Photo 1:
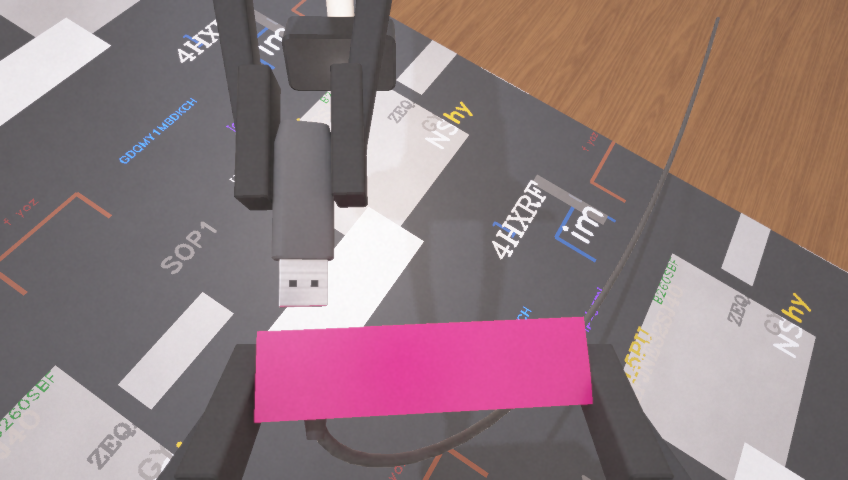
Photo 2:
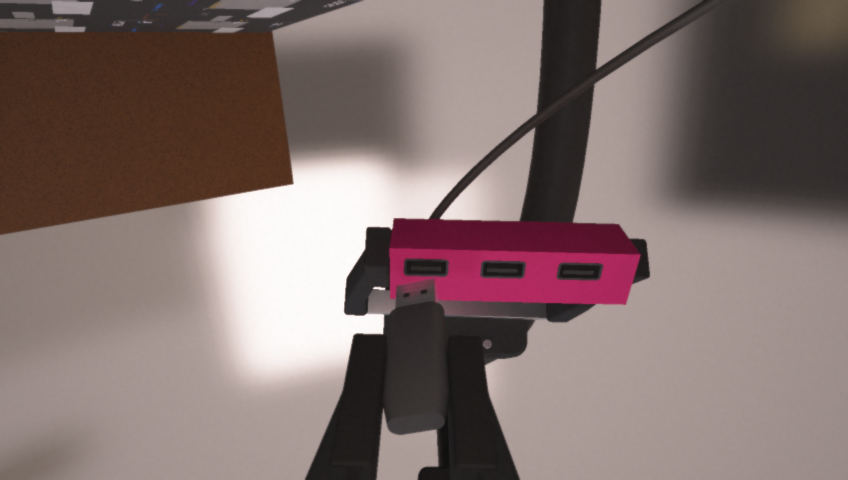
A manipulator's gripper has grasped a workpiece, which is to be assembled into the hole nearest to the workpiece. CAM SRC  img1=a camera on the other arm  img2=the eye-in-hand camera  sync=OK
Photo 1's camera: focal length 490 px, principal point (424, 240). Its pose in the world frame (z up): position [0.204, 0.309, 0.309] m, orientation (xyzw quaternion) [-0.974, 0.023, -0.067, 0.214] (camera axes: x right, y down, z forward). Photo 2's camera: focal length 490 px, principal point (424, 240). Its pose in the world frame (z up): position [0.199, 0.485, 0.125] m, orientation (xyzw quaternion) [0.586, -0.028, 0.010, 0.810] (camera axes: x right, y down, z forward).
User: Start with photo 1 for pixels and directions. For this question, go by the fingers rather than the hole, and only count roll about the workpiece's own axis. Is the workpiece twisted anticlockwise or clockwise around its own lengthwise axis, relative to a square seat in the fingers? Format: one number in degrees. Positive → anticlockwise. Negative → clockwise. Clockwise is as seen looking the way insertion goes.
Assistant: 15.1

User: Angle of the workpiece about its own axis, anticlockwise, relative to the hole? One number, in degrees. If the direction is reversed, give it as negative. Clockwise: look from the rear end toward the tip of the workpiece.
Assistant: 15.1

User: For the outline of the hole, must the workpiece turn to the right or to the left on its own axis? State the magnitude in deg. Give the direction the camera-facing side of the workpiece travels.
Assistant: left, 15.1°

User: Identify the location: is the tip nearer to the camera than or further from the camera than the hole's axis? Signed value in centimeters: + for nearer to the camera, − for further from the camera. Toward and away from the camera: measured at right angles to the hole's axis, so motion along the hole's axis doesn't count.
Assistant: 0.3

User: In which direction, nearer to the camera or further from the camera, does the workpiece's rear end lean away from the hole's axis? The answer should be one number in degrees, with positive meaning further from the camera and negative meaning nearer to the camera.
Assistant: -3.0

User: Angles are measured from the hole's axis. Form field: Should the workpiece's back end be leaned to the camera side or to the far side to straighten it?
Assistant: The back end should be leaned 3.0° to the far side.
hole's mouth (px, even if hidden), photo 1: (315, 331)
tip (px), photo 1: (303, 306)
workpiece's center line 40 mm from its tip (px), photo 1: (304, 156)
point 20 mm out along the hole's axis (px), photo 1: (315, 255)
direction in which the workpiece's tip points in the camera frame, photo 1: [0.03, 0.98, -0.17]
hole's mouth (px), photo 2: (426, 267)
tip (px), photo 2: (417, 287)
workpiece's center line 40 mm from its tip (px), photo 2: (416, 392)
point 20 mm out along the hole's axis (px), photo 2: (426, 307)
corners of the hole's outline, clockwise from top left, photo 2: (406, 260), (446, 261), (445, 274), (406, 273)
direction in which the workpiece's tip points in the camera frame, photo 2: [-0.01, -0.55, 0.84]
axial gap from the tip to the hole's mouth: 0.6 cm
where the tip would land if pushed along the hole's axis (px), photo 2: (417, 275)
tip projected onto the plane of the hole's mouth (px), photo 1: (302, 331)
